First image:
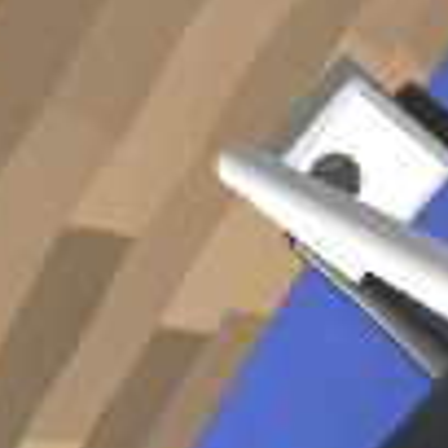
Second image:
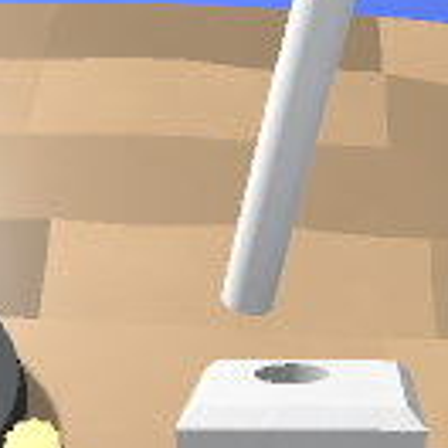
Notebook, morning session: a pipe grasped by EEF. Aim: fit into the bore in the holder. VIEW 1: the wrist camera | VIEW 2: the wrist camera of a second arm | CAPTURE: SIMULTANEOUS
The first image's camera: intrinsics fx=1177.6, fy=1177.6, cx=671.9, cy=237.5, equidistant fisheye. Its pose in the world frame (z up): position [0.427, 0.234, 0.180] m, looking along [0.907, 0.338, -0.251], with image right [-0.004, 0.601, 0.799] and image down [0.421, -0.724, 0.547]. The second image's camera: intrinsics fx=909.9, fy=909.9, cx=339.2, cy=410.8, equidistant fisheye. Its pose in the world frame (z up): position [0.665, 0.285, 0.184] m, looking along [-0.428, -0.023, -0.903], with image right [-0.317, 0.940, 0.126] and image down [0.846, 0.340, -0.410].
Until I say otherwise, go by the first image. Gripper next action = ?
Swing the pipe's back end 21° left, pivoting on its tip. Move the pipe 17.1 mm right and 6.4 mm down in the image. Then slide it straight in.
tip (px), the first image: (238, 164)
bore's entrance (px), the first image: (334, 179)
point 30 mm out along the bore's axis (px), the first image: (351, 229)
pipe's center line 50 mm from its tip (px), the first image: (370, 237)
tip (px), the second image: (247, 302)
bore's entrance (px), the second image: (291, 373)
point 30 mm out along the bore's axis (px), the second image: (290, 151)
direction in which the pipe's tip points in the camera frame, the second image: [-0.26, 0.81, 0.53]
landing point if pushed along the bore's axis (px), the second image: (248, 344)
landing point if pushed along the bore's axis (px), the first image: (238, 155)
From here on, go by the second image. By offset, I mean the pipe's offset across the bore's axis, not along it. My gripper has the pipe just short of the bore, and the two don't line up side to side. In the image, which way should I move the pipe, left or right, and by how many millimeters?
Right, 6.2 mm
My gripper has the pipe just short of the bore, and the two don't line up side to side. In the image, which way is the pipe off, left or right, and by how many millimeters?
Left, 6.2 mm
